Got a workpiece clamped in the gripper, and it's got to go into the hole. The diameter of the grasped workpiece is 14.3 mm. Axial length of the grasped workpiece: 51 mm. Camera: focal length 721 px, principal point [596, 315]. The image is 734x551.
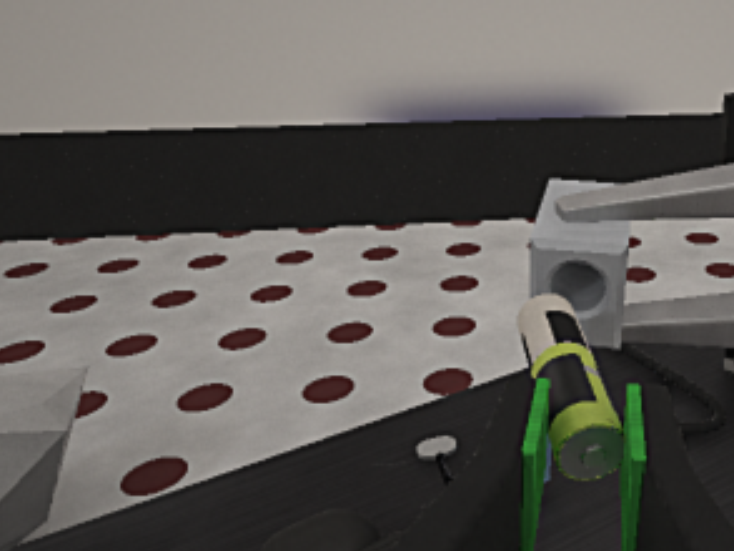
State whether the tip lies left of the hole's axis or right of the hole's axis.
left

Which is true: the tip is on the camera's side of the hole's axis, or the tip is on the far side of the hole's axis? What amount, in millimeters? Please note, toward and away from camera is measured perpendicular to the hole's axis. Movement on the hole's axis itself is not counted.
camera's side, 1.8 mm

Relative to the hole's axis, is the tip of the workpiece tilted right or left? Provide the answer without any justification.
left

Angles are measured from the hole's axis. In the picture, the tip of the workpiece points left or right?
left

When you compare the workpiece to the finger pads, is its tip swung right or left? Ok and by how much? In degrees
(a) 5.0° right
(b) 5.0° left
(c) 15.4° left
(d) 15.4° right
c

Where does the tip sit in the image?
[545, 318]

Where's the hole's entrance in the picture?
[577, 290]

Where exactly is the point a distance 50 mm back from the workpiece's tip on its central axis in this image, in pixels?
[592, 453]

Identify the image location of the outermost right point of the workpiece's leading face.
[573, 319]

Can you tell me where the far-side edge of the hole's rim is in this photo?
[572, 314]

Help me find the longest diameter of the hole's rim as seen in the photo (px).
56 px

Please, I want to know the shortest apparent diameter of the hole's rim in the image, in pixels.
49 px

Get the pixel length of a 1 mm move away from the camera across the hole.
3.2

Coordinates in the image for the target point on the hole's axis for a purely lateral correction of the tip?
[571, 329]

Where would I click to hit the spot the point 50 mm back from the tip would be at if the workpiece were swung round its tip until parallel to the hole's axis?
[515, 451]

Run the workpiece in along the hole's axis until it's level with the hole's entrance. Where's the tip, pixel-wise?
[554, 279]
